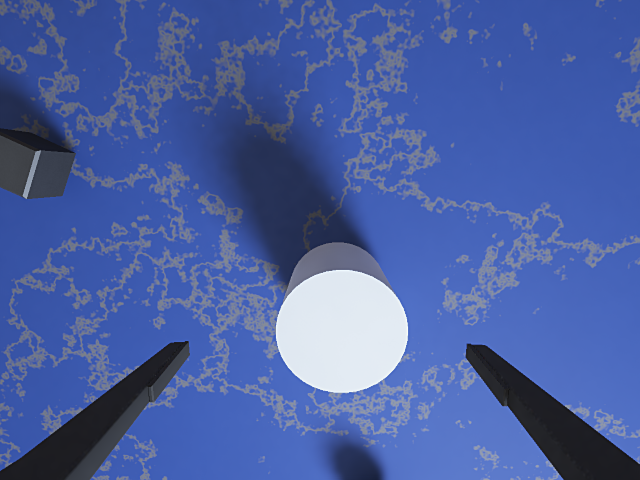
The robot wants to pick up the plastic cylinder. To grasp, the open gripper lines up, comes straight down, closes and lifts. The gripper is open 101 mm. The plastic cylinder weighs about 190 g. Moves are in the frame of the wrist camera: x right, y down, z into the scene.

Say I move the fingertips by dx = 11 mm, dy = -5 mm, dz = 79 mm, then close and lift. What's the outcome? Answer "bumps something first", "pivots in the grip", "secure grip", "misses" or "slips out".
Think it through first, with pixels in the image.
Open fingertips: (257, 297) and (426, 298)
Their height above the table: 25 mm
Way in: clear.
The fingers overlap it by 40 mm from their tips.
Width at the pads: 63 mm
Once gripped, the pads press on it head-on.
Weight: about 190 g
Center of mass: (339, 307), 3 mm horizontally from the middle of where it's gripped
The pads can hold that.
Answer: secure grip
